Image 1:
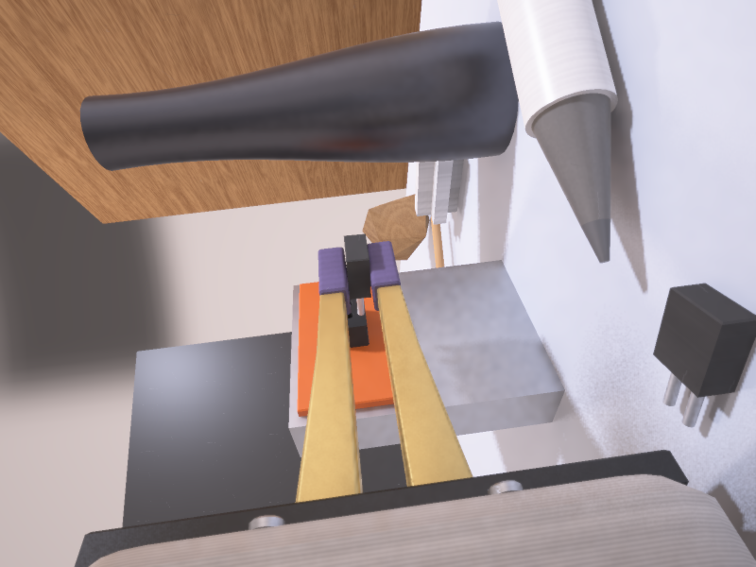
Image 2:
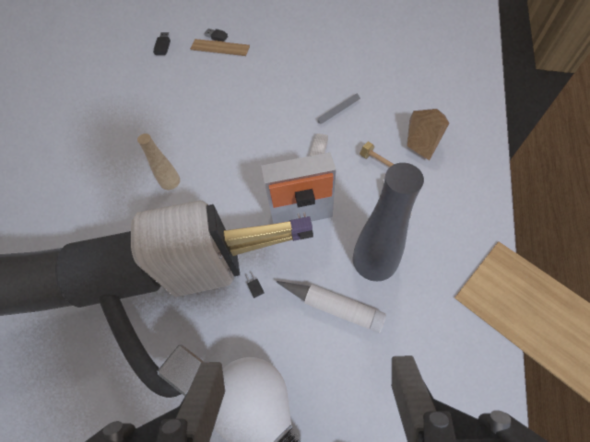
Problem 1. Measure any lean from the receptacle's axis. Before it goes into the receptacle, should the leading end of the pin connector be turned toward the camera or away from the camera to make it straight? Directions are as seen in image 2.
away

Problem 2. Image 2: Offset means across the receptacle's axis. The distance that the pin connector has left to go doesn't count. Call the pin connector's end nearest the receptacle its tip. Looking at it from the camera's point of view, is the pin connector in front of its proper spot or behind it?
behind

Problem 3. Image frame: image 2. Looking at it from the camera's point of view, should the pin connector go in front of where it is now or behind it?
front

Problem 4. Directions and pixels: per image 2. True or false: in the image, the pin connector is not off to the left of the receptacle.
False

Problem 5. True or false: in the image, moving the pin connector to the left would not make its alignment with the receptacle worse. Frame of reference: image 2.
False
